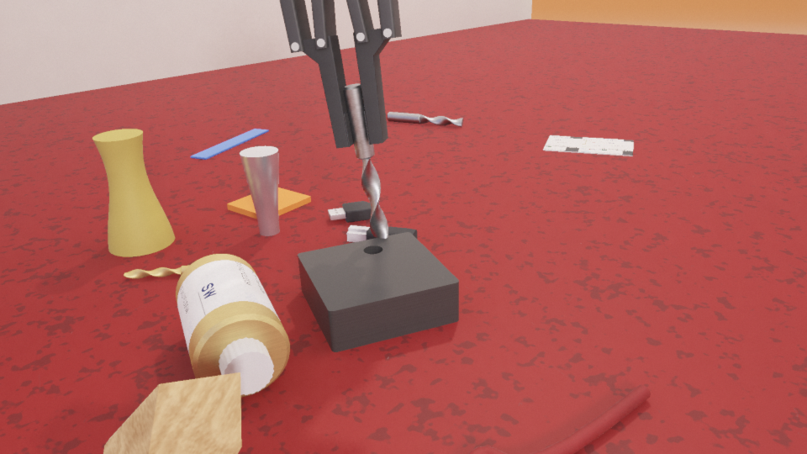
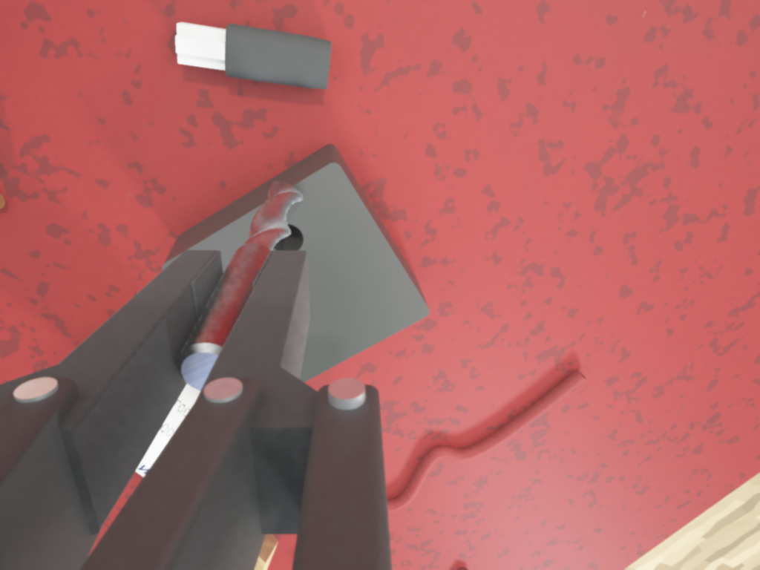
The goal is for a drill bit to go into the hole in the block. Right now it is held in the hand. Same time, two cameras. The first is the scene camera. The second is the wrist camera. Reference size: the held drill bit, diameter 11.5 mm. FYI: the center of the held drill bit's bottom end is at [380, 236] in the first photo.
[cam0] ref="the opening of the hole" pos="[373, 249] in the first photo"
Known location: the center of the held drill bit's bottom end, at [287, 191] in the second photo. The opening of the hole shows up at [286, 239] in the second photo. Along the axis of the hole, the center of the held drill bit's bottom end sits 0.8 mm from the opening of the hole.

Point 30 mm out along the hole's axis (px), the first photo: [370, 203]
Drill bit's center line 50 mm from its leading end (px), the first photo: [366, 161]
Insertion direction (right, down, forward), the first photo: [0.03, 0.91, 0.41]
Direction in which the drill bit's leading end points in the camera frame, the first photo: [0.16, 0.91, 0.39]
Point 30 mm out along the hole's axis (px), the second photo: [284, 279]
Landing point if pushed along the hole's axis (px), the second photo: [287, 190]
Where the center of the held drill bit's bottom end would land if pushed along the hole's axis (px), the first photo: [380, 237]
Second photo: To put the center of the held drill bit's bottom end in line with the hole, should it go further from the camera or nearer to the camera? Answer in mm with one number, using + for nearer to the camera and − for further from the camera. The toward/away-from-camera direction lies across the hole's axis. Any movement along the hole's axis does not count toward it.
-18.1
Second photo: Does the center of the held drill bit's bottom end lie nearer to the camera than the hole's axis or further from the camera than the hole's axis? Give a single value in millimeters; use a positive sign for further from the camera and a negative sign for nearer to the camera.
-18.1
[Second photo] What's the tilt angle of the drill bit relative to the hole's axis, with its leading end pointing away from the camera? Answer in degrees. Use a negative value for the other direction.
-1.1
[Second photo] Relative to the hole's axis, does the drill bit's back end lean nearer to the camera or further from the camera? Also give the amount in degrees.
Further, 1.1°
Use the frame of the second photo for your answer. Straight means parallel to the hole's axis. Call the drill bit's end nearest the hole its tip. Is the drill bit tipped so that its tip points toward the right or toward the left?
Its tip points toward the right.
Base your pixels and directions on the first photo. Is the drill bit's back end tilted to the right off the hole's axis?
No
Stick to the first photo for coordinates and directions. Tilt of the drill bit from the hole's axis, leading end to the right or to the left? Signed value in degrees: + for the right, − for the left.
6.9
